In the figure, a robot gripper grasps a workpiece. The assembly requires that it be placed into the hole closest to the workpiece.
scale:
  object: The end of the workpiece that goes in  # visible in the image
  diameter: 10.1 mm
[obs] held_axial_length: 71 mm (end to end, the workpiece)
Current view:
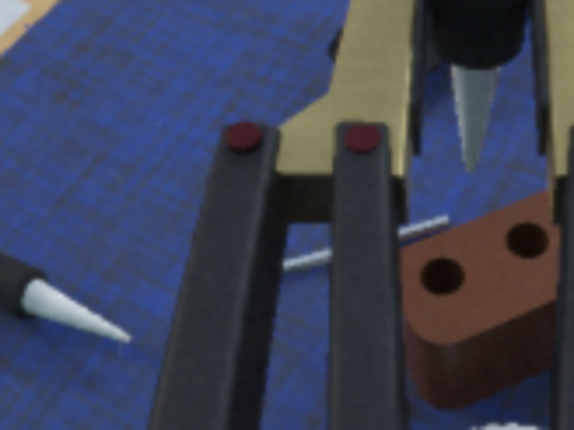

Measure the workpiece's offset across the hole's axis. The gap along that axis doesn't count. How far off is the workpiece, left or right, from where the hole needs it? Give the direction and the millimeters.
7.0 mm right
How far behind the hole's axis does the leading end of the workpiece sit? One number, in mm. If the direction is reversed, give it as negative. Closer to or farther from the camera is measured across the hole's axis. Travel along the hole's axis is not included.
-0.9
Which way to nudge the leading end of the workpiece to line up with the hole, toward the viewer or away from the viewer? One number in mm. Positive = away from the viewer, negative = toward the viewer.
0.9
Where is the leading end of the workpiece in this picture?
(471, 169)
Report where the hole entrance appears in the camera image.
(442, 276)
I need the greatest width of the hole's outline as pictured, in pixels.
46 px
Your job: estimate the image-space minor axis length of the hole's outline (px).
38 px
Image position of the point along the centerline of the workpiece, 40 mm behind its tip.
(477, 20)
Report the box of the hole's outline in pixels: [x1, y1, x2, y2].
[419, 257, 465, 295]
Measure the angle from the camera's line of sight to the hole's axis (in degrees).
32°
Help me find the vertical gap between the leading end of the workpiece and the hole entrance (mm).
41.5 mm
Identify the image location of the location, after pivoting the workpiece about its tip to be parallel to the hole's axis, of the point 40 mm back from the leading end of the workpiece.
(469, 19)
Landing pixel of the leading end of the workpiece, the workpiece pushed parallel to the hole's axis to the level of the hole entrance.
(472, 278)
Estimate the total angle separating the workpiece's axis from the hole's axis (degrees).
2°
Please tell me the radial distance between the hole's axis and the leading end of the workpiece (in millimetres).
7.1 mm
